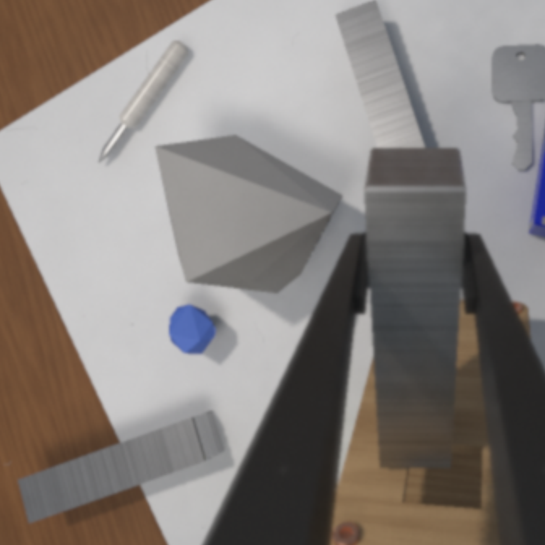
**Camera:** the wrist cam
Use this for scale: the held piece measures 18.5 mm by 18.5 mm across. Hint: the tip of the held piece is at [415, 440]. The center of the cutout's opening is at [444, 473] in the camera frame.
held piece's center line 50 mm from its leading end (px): [415, 295]
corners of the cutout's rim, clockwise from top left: [411, 441], [483, 446], [481, 509], [402, 503]
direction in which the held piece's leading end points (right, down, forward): [0.00, 0.82, 0.57]
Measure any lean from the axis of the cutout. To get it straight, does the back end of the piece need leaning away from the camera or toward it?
Away from the camera
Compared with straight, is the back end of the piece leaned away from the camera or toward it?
Toward the camera
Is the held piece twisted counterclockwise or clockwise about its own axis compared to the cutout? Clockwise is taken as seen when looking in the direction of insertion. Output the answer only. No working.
counterclockwise
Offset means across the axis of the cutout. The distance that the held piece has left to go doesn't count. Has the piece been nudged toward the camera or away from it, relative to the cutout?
Away from it
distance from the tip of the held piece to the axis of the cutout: 11 mm
